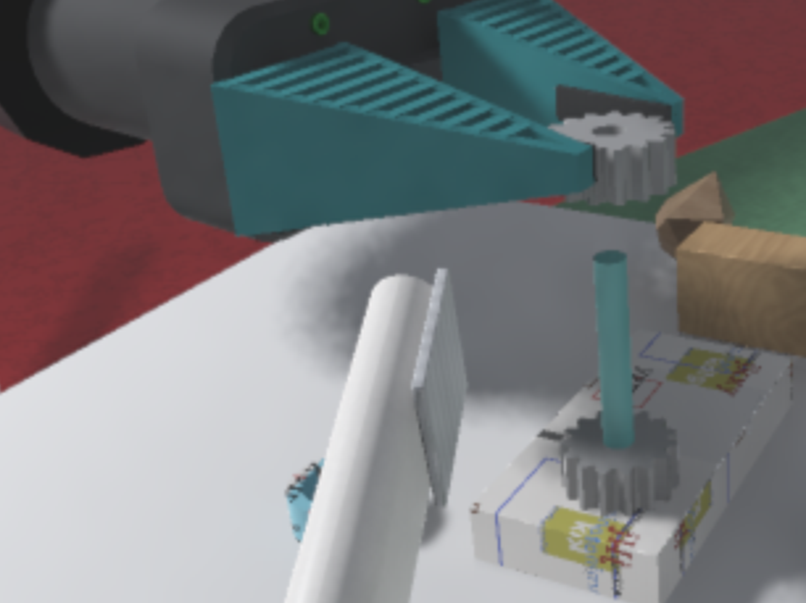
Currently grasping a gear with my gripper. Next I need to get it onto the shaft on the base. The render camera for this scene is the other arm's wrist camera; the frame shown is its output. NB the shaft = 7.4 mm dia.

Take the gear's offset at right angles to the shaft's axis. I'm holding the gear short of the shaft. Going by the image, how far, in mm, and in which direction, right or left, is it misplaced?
1.2 mm, right
